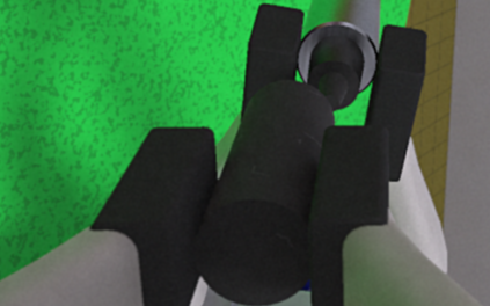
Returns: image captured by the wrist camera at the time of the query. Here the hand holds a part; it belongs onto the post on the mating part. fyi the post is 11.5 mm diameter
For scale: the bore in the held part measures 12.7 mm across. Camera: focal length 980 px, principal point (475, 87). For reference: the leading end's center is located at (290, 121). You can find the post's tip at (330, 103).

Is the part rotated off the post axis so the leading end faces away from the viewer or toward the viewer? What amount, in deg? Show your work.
If it were straight, the part would be seen about 22° from end-on
It's seen about 22° from end-on
Its tail end leans 22 - 22 = 0°
Answer: 0 degrees
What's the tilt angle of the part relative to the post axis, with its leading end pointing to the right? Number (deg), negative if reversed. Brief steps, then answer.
Leading end at (290, 121)
30 mm back along its center line: (270, 197)
If it were straight, that would be at (270, 197)
The difference has a component of 0.0 px to the right
At about 7.03 px/mm, that's 0.0 / 7.03 = 0.0 mm
Its tail end leans asin(0.0 / 30) = 0° that way
Answer: 0
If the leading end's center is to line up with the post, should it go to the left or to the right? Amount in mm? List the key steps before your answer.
Leading end at (290, 121), post at (330, 103)
Gap along the axis ≈ 11.5 mm
Pushed straight on, it lands at (295, 99)
Its miss has a component of 34.7 px to the left
Scale that way ≈ 5.48 px/mm
Offset = 34.7 / 5.48 = 6.3 mm
Answer: 6.3 mm right
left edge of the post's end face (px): (321, 102)
